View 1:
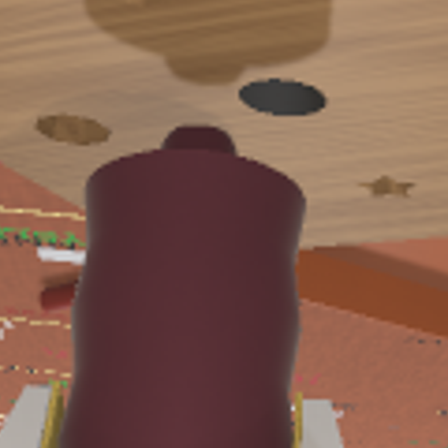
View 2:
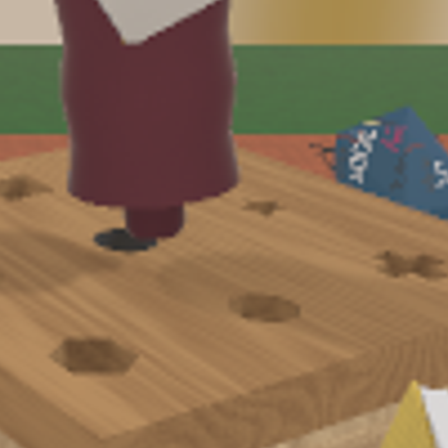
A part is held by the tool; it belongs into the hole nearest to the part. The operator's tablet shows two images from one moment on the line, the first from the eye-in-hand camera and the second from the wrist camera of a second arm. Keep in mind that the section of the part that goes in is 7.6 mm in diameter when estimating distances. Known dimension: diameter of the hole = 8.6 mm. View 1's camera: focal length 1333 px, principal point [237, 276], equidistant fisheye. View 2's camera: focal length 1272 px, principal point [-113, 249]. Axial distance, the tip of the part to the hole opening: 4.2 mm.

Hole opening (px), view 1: [282, 98]
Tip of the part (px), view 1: [199, 139]
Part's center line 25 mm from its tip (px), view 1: [181, 383]
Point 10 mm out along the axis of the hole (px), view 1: [273, 194]
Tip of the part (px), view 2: [155, 231]
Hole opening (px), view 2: [125, 240]
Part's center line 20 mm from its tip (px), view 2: [146, 77]
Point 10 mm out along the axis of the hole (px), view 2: [129, 169]
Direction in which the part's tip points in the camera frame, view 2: [0.12, 0.94, 0.33]
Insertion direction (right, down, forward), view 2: [0.02, 0.93, 0.37]
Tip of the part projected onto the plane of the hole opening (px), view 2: [153, 261]
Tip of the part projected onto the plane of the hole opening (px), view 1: [204, 101]
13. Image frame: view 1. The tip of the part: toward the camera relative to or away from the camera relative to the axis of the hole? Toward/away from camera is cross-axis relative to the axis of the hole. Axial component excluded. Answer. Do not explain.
Away
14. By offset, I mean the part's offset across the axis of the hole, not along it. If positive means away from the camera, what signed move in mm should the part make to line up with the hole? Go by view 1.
-2.7 mm
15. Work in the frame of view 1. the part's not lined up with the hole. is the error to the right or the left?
to the left
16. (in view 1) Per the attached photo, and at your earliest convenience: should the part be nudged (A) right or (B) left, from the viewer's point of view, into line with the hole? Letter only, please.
A
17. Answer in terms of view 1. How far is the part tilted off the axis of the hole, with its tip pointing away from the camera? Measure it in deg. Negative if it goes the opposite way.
6.2
